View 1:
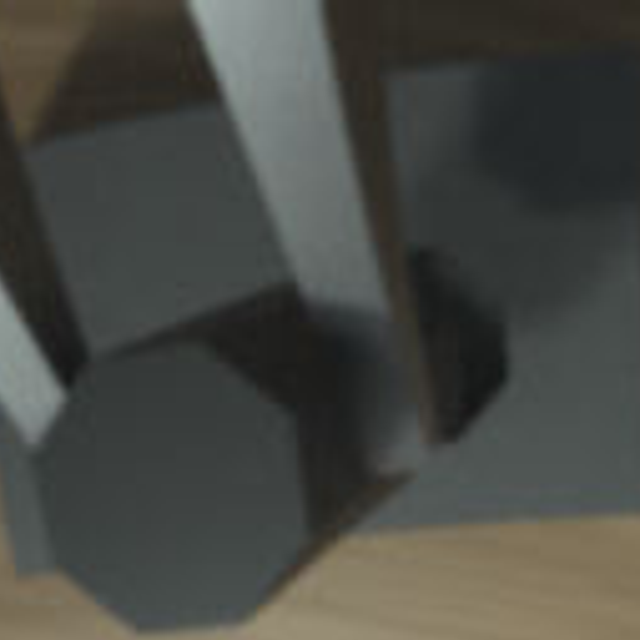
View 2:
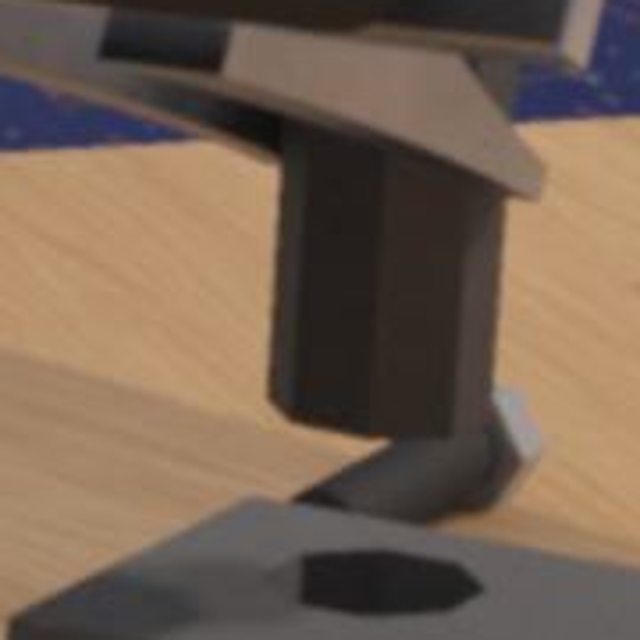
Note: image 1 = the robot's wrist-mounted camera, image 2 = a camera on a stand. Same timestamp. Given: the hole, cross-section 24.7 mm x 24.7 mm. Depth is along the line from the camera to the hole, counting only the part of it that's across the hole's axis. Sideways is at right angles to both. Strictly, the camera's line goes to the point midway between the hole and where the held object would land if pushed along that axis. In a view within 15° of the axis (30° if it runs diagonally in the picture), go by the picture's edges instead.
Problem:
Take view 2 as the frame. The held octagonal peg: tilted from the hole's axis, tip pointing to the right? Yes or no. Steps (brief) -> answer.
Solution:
Tip at (377, 409)
30 mm back along its center line: (394, 162)
If it were straight, that would be at (385, 161)
The difference has a component of 9.4 px to the right
At about 8.73 px/mm, that's 9.4 / 8.73 = 1.1 mm
Its rear end leans asin(1.1 / 30) = 2° that way, so its tip points to the left
Final answer: No

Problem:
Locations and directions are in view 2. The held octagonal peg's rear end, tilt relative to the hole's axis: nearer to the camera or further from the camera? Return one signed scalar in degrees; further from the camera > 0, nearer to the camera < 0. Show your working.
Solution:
If it were straight, the held octagonal peg would be seen about 74° from end-on
It's seen about 74° from end-on
Its rear end leans 74 - 74 = 0°
Final answer: 0
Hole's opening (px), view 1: (406, 349)
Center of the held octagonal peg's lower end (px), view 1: (351, 380)
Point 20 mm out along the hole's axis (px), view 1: (355, 378)
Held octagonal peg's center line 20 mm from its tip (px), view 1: (281, 421)
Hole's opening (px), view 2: (373, 582)
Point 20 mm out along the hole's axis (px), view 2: (378, 421)
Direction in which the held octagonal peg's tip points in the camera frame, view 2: [-0.02, 0.97, 0.26]
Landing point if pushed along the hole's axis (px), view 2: (372, 582)
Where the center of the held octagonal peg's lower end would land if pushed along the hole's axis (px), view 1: (406, 347)
